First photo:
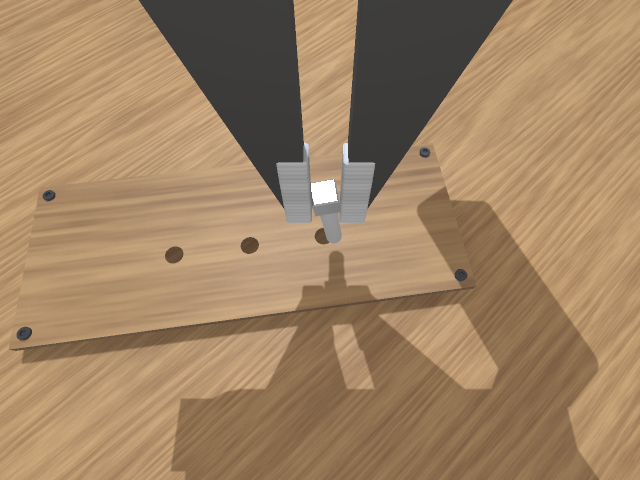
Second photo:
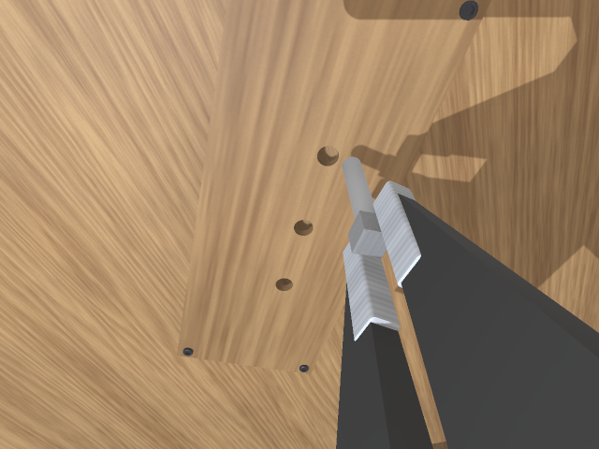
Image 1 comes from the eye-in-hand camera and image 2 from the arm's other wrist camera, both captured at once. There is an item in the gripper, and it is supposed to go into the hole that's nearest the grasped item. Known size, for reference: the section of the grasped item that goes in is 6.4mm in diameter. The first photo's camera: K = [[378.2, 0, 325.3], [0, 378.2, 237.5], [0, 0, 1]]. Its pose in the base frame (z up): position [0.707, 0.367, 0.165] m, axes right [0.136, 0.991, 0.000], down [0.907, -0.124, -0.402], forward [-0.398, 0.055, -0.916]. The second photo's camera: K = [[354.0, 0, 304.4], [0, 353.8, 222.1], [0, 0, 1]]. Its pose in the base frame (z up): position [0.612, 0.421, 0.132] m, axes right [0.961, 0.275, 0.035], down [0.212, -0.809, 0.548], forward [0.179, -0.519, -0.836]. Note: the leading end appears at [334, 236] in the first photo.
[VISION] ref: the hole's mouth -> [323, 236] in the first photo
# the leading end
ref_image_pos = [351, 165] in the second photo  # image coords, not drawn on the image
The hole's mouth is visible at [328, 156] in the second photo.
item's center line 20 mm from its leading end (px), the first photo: [329, 216]
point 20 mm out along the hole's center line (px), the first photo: [323, 215]
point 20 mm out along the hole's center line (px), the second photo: [333, 180]
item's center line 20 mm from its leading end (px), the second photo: [361, 200]
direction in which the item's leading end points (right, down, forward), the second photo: [-0.04, -0.64, 0.77]
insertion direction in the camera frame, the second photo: [-0.03, -0.55, 0.84]
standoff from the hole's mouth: 1.23 cm
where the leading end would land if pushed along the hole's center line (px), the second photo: [346, 151]
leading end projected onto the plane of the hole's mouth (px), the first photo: [333, 247]
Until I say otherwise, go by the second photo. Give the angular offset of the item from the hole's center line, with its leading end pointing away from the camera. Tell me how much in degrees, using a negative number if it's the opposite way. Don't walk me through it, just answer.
-6
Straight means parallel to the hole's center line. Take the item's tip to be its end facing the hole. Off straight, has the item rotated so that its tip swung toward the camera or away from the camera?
Toward the camera
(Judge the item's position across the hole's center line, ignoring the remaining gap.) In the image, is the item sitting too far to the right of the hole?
Yes
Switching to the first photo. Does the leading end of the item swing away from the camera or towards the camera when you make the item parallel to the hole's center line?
towards
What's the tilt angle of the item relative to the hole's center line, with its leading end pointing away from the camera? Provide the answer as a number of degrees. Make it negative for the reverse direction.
3
